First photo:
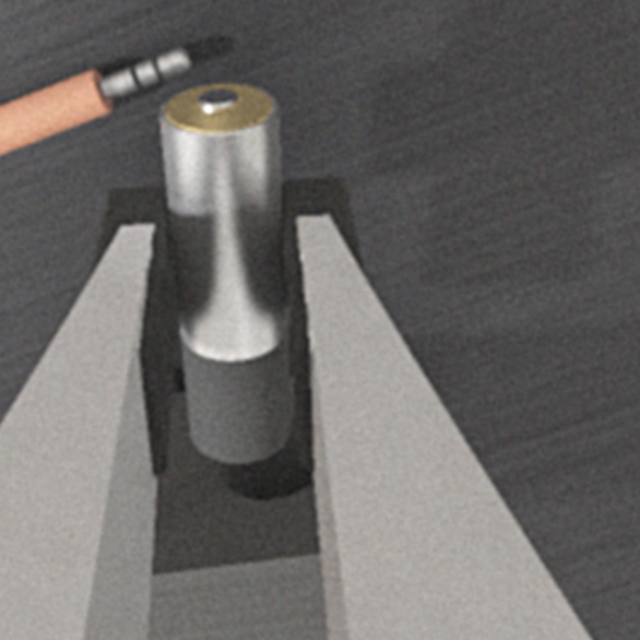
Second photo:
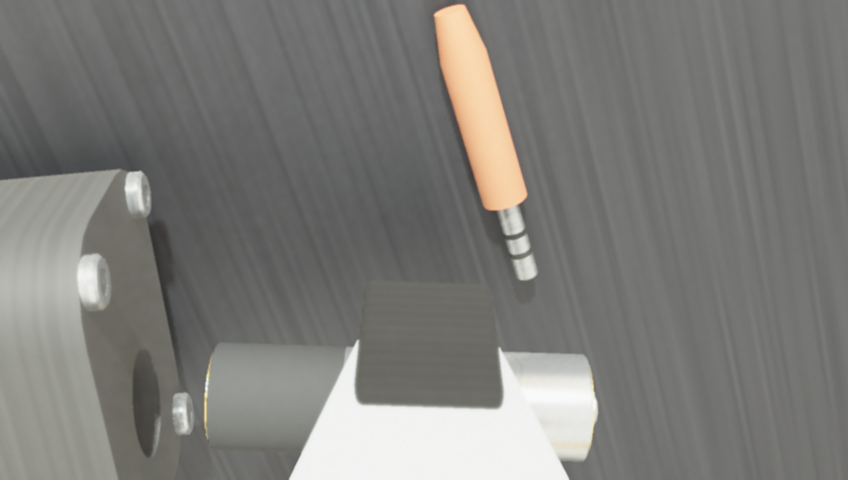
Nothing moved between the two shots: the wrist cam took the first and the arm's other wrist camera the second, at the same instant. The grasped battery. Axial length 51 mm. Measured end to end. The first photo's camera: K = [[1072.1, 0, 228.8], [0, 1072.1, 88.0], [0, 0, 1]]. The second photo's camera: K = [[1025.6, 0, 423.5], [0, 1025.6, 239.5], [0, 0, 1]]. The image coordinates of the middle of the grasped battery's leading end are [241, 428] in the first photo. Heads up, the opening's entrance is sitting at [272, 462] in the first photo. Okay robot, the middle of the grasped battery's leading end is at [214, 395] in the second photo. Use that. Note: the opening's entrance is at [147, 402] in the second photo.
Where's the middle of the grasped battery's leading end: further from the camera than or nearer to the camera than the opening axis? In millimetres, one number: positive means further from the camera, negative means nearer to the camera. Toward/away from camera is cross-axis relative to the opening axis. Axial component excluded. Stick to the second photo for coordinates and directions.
-5.5

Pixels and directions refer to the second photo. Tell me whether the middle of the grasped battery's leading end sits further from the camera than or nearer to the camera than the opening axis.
nearer

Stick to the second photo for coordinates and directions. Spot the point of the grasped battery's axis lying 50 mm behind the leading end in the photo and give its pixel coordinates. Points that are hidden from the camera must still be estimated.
[584, 407]

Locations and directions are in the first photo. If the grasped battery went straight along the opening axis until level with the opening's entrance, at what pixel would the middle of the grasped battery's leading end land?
[253, 487]

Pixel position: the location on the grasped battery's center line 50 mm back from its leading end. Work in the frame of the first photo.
[218, 106]

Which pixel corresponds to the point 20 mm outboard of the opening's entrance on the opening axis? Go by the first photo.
[250, 348]

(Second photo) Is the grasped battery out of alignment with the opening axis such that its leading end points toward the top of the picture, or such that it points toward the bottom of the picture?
up

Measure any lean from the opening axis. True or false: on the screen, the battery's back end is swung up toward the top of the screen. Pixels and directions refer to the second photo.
False

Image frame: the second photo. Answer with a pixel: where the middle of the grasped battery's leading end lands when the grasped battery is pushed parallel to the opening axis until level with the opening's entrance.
[136, 403]

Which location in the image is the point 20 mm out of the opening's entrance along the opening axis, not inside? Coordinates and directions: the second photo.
[290, 388]

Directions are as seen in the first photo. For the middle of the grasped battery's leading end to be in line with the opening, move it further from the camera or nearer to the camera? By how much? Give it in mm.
further, 4.3 mm

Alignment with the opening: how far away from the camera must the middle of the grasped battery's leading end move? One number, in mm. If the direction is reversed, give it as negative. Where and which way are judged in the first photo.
4.3
